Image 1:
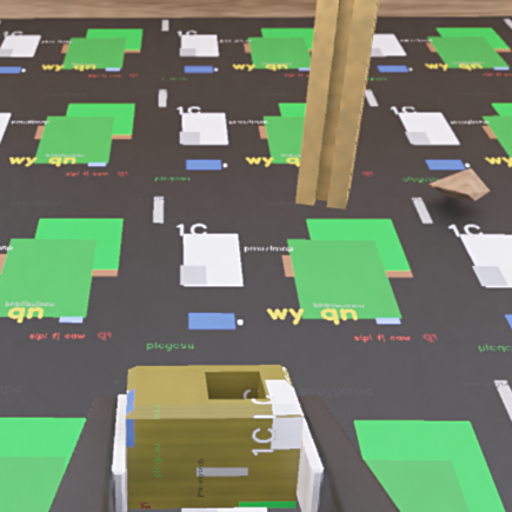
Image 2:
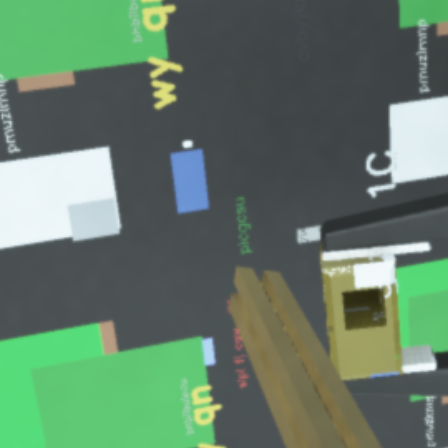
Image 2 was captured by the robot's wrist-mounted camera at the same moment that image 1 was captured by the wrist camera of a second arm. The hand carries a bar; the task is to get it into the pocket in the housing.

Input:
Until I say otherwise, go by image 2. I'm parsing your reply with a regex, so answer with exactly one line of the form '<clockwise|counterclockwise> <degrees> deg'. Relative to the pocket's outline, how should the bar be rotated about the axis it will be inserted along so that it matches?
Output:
counterclockwise 18 deg
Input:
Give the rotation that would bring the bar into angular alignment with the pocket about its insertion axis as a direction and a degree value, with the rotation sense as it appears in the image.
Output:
anticlockwise 18 deg
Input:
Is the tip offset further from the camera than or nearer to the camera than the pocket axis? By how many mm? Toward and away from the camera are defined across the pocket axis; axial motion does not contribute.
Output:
19.8 mm nearer
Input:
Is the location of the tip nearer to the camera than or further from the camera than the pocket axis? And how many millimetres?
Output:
19.8 mm nearer
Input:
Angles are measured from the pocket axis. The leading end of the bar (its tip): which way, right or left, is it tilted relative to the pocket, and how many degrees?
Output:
Left, 10°
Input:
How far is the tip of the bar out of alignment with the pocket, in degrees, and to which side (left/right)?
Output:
10 degrees, left
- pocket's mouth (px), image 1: (234, 384)
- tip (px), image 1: (323, 195)
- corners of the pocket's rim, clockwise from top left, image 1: (204, 371), (259, 371), (267, 399), (208, 399)
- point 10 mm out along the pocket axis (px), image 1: (237, 338)
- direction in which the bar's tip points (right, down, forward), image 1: [0.01, 0.81, 0.59]
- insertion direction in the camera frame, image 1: [0.00, 0.90, 0.43]
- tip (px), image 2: (253, 289)
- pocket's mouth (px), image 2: (364, 309)
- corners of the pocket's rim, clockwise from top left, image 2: (341, 291), (383, 287), (386, 326), (345, 330)
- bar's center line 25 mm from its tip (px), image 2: (274, 330)
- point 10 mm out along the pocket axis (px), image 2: (367, 323)
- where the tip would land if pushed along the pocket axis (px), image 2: (255, 248)
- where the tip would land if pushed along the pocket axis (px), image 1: (311, 326)
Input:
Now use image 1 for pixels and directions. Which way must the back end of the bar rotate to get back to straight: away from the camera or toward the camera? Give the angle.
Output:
Away from the camera, 10°
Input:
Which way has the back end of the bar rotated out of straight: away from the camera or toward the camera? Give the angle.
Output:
Toward the camera, 10°
